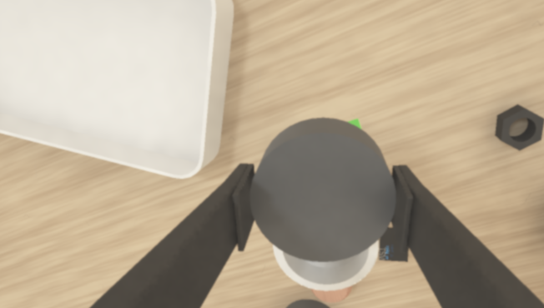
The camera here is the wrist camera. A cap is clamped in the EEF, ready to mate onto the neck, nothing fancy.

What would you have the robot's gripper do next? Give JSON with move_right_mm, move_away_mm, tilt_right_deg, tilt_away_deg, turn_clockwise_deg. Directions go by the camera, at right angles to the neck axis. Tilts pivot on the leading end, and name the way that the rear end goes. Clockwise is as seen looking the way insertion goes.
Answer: {"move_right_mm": 4.6, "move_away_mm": 37.2, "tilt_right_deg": -3, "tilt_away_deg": -2, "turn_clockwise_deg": 0}

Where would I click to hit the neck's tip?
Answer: [325, 248]

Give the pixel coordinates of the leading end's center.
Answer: [323, 179]

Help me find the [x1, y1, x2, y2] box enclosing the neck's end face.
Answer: [274, 202, 376, 290]

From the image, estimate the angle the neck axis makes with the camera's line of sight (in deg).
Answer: 33.6°

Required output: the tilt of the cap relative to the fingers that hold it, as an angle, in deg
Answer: 0.0°

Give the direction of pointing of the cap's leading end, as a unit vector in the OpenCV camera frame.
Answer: [-0.01, -0.38, 0.93]

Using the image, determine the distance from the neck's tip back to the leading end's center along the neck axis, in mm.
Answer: 4.5 mm

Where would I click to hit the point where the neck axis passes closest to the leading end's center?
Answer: [324, 254]

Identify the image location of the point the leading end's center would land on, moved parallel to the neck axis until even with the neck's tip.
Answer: [324, 175]
